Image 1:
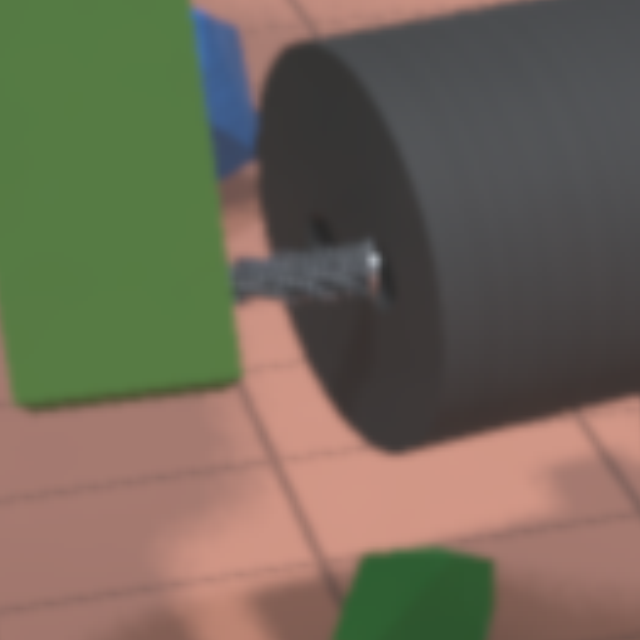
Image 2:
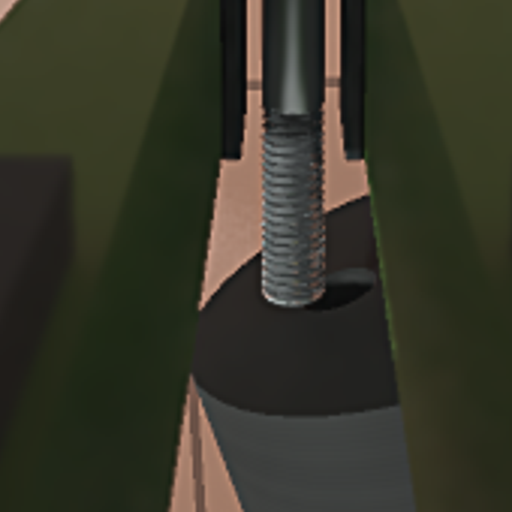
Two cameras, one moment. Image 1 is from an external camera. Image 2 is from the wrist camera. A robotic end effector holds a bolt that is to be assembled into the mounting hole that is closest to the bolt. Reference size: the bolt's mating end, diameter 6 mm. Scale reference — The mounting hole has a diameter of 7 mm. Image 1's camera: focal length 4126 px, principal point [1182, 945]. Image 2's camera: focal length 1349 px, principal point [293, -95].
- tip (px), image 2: [293, 292]
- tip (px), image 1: [373, 267]
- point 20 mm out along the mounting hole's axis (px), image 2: [269, 98]
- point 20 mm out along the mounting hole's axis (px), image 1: [203, 315]
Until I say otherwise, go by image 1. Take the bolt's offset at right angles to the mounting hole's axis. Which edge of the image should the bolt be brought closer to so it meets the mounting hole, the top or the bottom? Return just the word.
bottom
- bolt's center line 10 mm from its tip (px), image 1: [277, 277]
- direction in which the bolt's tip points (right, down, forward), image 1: [0.96, -0.15, 0.24]
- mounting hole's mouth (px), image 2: [337, 289]
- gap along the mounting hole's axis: 0.2 cm
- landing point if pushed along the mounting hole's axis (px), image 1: [390, 263]
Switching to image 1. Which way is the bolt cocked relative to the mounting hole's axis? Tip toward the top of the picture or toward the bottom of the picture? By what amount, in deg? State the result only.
6° down
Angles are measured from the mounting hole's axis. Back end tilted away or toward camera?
away
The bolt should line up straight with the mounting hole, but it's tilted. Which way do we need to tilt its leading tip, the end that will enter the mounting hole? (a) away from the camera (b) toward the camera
a
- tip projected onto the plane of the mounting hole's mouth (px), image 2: [300, 311]
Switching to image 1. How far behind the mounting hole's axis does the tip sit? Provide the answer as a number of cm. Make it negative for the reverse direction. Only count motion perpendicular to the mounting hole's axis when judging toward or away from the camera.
-0.4
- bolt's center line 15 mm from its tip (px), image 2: [293, 140]
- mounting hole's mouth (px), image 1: [378, 276]
